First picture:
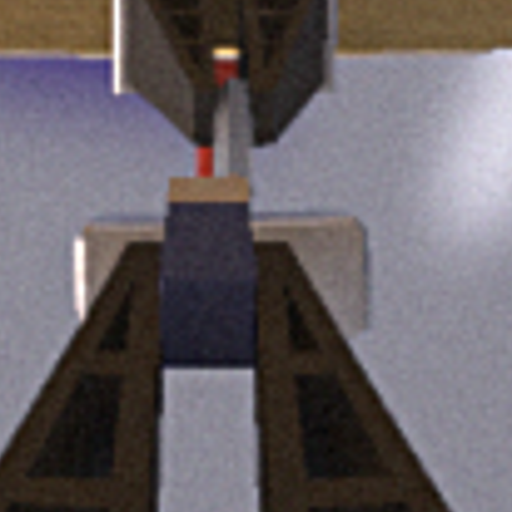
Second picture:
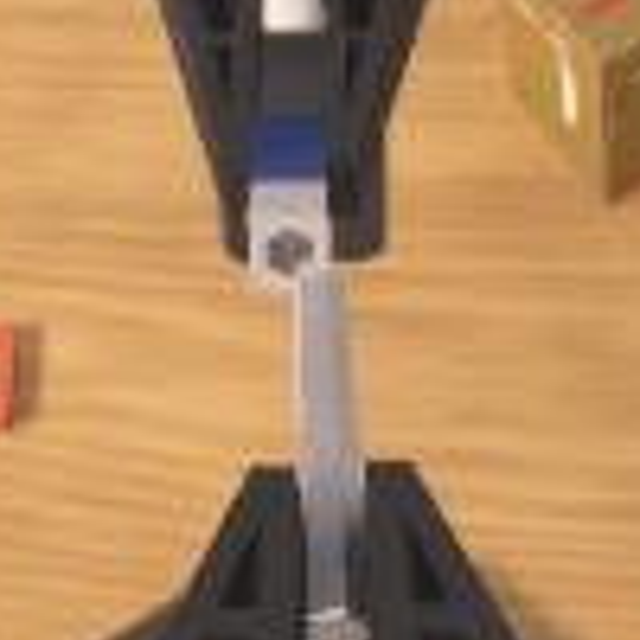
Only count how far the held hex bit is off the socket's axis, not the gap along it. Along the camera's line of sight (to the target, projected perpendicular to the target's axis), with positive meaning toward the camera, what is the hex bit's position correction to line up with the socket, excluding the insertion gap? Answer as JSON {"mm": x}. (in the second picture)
{"mm": -2.1}
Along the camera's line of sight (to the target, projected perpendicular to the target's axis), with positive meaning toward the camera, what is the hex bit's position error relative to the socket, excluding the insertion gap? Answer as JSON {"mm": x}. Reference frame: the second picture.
{"mm": 2.1}
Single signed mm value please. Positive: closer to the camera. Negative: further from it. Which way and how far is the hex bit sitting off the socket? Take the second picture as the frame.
2.1
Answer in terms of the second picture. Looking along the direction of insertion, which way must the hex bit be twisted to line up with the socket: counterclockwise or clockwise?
counterclockwise
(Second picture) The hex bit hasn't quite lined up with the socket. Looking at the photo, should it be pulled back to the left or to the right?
It should be pulled back to the left.
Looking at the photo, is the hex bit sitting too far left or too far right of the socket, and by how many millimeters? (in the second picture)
Too far right, 2.8 mm
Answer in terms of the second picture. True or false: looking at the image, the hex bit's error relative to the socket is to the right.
True
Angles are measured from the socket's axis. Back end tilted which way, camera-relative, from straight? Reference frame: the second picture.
Toward the camera.
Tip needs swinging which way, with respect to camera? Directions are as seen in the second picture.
Toward the camera.
